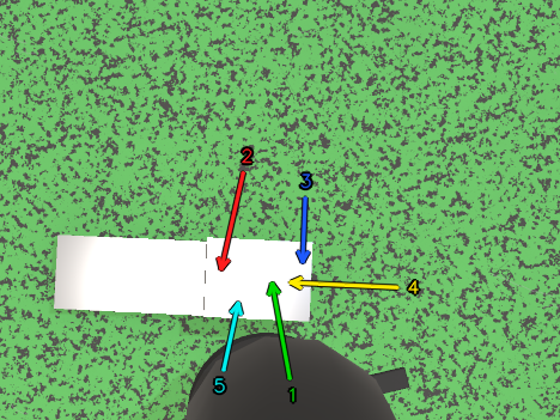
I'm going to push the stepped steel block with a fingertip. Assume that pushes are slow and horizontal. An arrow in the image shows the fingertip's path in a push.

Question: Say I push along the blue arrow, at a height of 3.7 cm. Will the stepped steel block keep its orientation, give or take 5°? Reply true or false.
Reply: false

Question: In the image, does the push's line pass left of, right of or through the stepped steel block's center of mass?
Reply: Right of it

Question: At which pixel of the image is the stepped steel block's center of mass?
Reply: [218, 278]

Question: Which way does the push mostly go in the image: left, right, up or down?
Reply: down

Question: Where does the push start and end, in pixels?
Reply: From [305, 198] to [302, 261]
